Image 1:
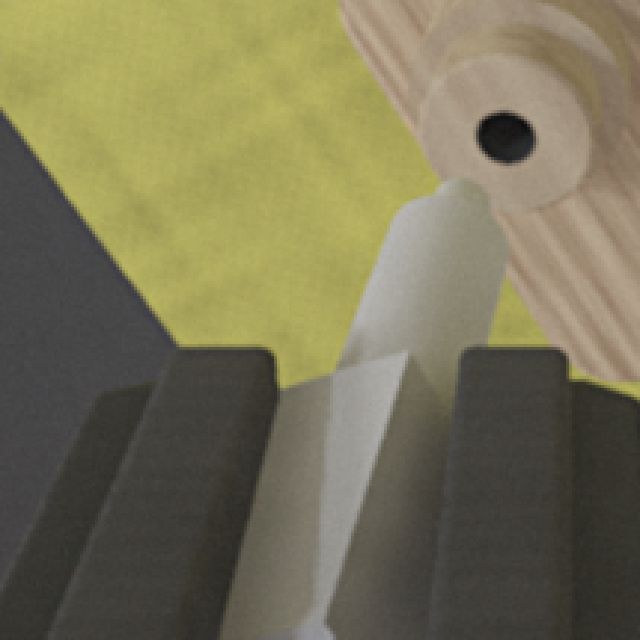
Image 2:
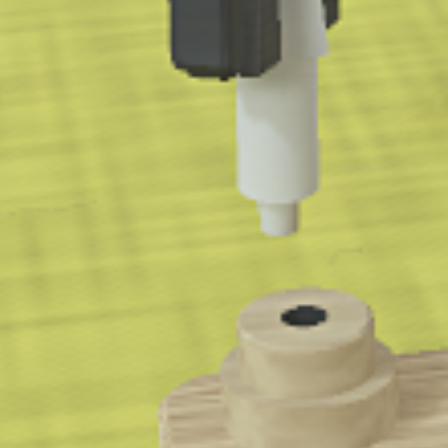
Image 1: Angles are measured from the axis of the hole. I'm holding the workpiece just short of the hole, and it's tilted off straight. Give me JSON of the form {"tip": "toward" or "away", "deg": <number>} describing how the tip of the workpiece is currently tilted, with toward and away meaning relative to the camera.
{"tip": "toward", "deg": 3}
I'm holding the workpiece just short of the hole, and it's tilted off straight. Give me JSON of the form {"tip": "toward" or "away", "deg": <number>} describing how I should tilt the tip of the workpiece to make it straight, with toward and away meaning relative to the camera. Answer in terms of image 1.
{"tip": "away", "deg": 3}
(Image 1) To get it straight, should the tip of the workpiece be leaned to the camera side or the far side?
Lean it 3° to the far side.
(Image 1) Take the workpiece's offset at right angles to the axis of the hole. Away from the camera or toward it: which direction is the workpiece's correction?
Away from the camera.
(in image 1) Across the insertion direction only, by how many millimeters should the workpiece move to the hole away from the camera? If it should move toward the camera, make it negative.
+1 mm
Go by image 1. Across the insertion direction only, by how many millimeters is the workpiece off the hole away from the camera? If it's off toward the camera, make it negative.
-1 mm
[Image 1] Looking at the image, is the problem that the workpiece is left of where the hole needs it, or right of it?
It's left of it.
